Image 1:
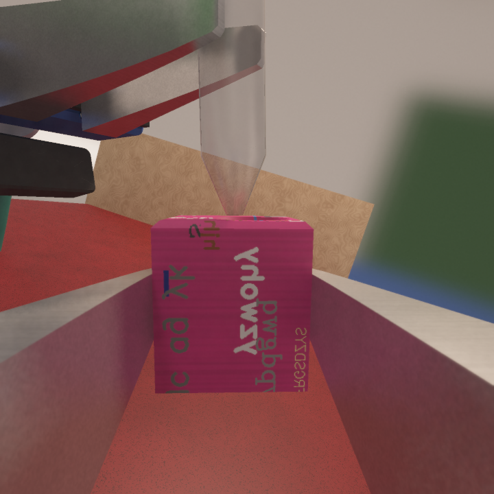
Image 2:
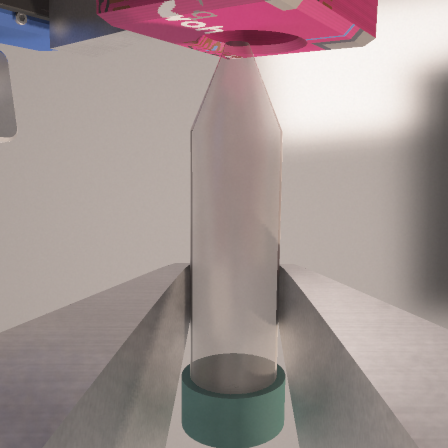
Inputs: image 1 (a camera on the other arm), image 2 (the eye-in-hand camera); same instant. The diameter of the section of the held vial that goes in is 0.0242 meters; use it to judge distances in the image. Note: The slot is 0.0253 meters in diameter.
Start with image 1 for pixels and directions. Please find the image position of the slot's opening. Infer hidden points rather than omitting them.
(250, 218)

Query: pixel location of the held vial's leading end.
(234, 215)

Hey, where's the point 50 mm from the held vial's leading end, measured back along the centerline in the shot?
(232, 76)

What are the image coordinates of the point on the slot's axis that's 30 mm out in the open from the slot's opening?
(251, 137)

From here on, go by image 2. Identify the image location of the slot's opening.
(251, 43)

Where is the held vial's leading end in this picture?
(237, 43)

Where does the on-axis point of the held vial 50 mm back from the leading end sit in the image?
(235, 239)

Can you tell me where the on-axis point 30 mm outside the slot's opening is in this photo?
(249, 158)

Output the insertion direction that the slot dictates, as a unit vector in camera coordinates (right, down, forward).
[0.02, -0.98, -0.17]

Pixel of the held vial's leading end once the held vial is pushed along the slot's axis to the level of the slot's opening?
(237, 38)

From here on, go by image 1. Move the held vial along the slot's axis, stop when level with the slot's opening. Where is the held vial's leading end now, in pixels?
(234, 218)

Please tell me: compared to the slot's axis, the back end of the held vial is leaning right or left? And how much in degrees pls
left, 1 degree

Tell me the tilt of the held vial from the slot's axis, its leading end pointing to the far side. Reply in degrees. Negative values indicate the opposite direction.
-1

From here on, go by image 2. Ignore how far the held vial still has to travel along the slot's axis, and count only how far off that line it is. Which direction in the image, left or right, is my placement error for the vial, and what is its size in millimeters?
Left, 3.6 mm

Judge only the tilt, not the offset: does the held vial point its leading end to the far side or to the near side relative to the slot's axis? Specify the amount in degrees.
far side, 2 degrees

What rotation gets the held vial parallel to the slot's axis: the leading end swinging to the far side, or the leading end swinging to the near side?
near side
